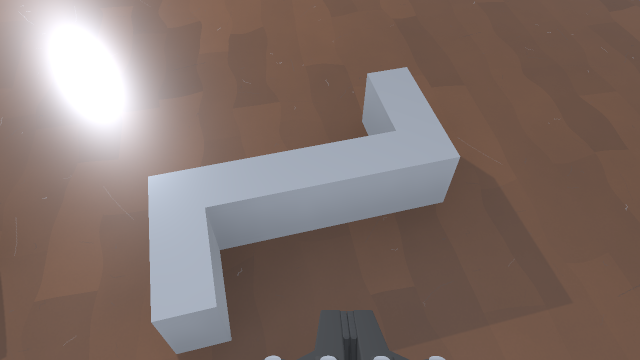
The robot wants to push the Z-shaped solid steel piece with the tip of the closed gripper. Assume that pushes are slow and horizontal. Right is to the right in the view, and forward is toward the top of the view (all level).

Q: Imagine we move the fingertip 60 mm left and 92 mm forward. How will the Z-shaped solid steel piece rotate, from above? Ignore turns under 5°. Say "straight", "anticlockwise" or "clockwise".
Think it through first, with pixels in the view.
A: The push goes from [346, 327] to [213, 137].
In the view, it goes mostly up.
The center of mass is at [307, 190].
The push's line passes left of the center of mass.
Pushing up, left of the center of mass, turns it clockwise.
Answer: clockwise

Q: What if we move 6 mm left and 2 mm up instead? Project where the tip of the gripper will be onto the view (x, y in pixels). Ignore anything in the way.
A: [329, 325]

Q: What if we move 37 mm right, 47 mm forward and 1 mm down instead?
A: [430, 217]
